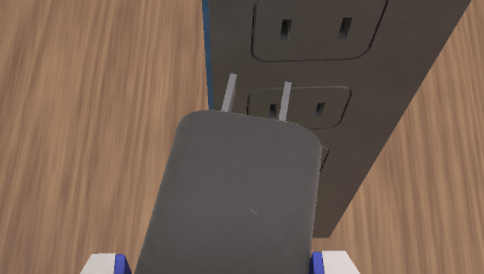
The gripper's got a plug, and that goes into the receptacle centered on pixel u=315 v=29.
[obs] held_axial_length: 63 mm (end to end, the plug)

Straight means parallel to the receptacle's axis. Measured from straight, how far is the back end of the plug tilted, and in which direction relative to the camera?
12.2°, toward the camera

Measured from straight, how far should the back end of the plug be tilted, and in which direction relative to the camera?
12.2°, away from the camera

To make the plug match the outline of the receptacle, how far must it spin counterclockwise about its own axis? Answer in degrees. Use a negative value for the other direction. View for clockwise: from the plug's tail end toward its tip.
1.6

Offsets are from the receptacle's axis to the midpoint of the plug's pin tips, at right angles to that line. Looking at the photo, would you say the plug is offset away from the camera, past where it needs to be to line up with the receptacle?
Yes

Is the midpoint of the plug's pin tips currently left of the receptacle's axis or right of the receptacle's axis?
Left

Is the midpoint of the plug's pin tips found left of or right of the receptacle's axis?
Left

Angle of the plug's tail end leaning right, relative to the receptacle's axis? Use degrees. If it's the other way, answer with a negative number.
-9.8
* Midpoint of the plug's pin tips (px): x=259, y=86
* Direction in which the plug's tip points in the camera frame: [0.19, -0.85, 0.50]
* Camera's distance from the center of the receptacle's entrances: 12.1 cm
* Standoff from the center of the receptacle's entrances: 5.7 mm
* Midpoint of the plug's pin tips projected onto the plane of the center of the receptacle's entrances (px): x=258, y=66
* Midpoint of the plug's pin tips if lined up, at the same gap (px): x=317, y=51
